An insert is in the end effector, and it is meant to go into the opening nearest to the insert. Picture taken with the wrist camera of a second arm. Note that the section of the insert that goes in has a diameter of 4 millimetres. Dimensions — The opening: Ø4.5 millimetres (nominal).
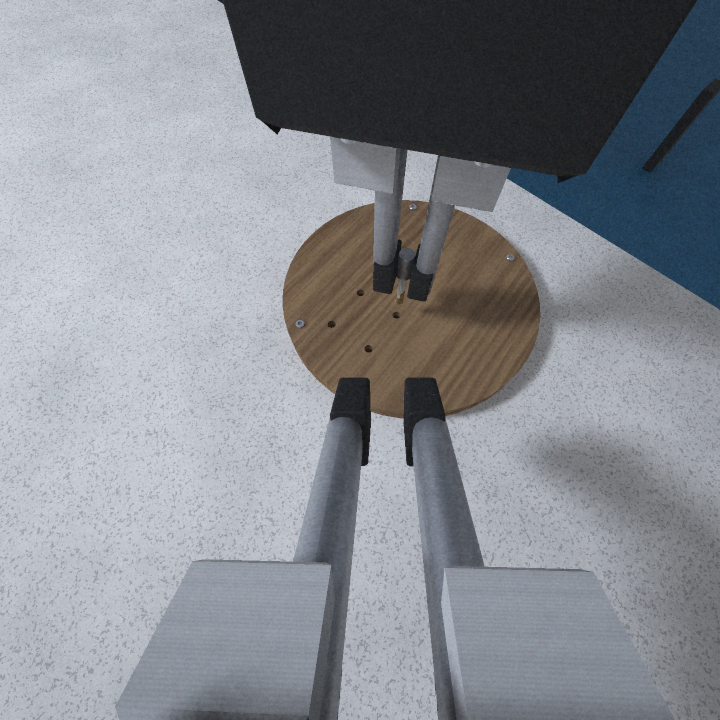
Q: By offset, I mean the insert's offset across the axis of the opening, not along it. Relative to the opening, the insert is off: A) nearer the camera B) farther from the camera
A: B

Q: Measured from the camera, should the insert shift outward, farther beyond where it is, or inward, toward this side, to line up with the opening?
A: Inward
